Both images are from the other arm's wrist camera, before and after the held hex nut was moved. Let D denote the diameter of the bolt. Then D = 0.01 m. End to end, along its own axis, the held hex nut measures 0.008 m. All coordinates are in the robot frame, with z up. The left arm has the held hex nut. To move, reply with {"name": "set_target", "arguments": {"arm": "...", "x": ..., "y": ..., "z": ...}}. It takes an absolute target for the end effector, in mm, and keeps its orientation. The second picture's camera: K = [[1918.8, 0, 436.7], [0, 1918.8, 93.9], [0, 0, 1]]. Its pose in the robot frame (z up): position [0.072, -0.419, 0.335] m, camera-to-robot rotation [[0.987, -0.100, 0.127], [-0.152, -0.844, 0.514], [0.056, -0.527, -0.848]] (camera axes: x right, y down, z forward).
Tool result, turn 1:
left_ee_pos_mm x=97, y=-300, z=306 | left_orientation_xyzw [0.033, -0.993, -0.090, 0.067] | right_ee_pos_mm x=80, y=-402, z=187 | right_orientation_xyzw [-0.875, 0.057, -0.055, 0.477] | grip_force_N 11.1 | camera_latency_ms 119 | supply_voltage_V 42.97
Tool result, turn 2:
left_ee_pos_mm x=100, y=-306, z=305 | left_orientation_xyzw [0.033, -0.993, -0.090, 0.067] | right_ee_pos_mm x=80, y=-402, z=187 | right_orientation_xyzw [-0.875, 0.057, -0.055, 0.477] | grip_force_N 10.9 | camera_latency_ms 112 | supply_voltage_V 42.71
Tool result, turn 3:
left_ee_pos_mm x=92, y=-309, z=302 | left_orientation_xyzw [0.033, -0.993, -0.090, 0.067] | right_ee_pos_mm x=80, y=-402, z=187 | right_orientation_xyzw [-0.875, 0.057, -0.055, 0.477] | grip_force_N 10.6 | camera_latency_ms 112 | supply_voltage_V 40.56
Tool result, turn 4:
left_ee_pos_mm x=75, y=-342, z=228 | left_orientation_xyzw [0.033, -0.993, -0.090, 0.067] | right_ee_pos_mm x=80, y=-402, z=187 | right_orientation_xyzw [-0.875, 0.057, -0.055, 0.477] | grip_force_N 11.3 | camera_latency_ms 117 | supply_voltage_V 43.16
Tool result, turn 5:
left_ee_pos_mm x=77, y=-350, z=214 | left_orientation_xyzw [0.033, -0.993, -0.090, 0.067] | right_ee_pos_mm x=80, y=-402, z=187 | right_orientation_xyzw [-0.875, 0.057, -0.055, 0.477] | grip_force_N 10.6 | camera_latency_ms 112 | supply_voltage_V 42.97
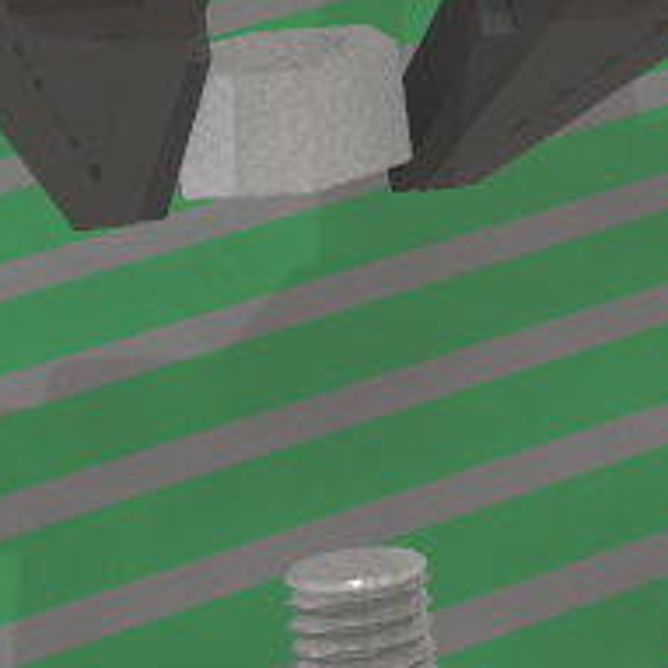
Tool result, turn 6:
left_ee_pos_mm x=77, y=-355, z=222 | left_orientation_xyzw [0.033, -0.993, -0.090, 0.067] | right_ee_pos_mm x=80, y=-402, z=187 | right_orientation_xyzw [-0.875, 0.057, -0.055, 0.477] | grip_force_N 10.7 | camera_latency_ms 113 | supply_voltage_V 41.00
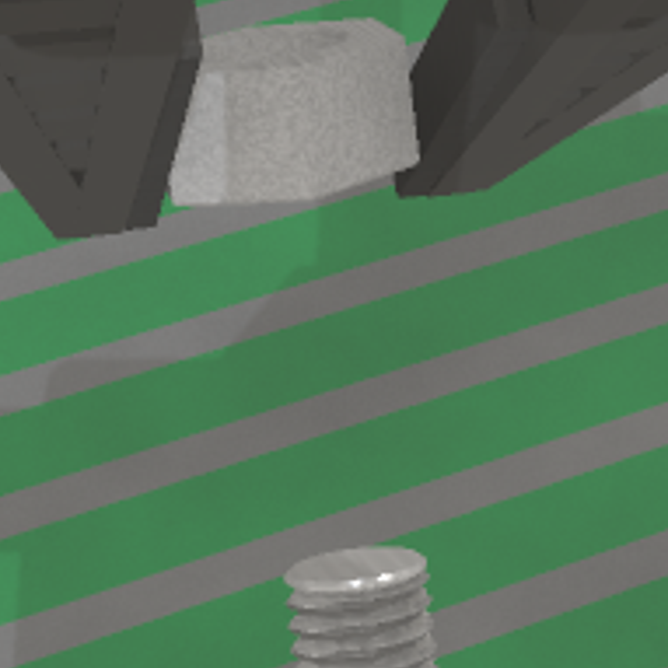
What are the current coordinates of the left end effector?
x=77, y=-355, z=222
